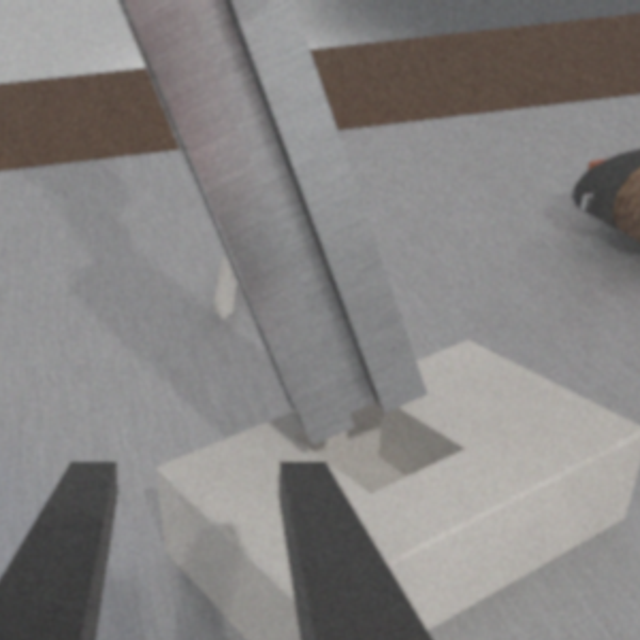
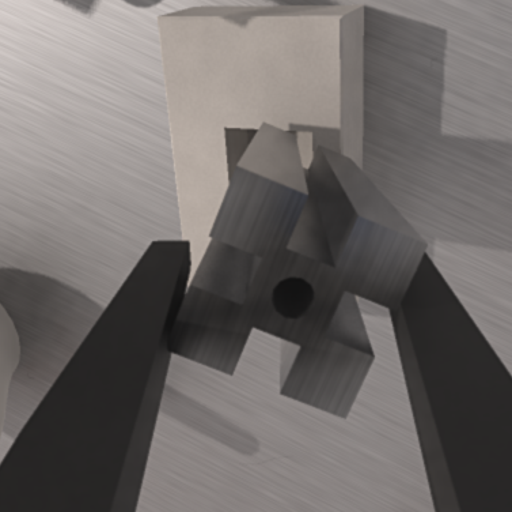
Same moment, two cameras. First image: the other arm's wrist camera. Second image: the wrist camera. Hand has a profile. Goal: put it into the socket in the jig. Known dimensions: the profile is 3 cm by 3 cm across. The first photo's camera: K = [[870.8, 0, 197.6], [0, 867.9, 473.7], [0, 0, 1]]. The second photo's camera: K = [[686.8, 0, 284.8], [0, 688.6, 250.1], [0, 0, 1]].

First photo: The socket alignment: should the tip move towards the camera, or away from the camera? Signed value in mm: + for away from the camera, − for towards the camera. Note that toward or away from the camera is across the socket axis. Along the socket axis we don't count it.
-6.9
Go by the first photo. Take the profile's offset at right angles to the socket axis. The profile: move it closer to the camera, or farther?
Closer
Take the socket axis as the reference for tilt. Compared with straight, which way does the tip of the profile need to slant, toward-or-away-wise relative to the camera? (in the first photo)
Away from the camera
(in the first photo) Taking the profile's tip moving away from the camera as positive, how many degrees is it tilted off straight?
-6°
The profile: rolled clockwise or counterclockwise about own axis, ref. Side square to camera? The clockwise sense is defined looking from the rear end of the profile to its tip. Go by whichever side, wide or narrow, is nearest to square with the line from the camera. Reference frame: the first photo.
counterclockwise
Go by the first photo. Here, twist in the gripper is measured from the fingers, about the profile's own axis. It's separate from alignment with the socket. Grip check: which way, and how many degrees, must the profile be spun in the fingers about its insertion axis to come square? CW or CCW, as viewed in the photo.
CCW 22°
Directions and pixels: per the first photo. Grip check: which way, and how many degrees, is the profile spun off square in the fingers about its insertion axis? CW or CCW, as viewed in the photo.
CW 22°
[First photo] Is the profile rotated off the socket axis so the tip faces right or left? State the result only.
right
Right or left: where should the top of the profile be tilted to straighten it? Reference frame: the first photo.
right
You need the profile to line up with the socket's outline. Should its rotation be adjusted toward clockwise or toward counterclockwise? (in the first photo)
It should be adjusted toward counterclockwise.
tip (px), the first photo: (353, 400)
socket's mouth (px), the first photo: (377, 442)
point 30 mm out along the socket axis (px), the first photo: (384, 336)
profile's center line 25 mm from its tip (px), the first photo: (319, 312)
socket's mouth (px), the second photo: (269, 174)
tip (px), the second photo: (289, 183)
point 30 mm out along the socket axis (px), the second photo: (236, 206)
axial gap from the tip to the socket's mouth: 8.0 mm
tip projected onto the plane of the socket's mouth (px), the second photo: (296, 175)
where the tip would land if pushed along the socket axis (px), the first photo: (352, 426)
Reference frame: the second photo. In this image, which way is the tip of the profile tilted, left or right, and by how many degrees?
Left, 18 degrees
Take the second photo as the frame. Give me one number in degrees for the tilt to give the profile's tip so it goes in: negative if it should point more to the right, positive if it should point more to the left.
-18°
